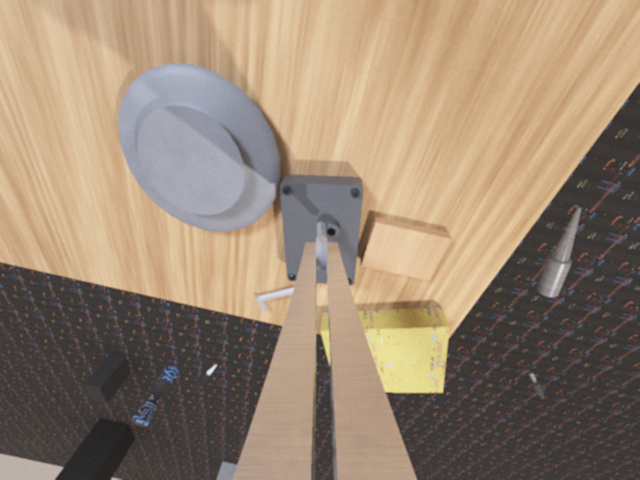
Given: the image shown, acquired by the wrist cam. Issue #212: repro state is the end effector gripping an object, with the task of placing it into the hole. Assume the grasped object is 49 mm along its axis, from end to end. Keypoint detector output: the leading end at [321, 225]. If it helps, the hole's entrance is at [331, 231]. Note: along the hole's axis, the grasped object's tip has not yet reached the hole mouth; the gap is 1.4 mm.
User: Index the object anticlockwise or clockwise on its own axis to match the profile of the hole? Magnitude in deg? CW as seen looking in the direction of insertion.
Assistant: Can't tell exactly from this view: probably between 25 degrees clockwise and 4 degrees anticlockwise. A closer look or another angle would help.
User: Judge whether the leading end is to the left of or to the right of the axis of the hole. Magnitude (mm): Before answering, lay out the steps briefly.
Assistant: Leading end at [321, 225], hole at [331, 231]
Gap along the axis ≈ 1.4 mm
Pushed straight in, it lands at [321, 224]
Its miss has a component of 11.1 px to the left
Scale that way ≈ 1.34 px/mm
Offset = 11.1 / 1.34 = 8.3 mm
=> Left, 8.3 mm
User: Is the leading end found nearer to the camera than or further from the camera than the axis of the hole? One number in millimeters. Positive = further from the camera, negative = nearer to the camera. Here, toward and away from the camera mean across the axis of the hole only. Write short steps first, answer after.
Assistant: Leading end at [321, 225], hole at [331, 231]
Gap along the axis ≈ 1.4 mm
Pushed straight in, it lands at [321, 224]
Its miss has a component of 5.9 px nearer to the camera
Scale that way ≈ 1.17 px/mm
Offset = 5.9 / 1.17 = 5.0 mm
=> -5.0
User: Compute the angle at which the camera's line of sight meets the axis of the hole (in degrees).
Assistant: 30 degrees
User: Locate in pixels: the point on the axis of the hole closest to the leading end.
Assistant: [331, 232]
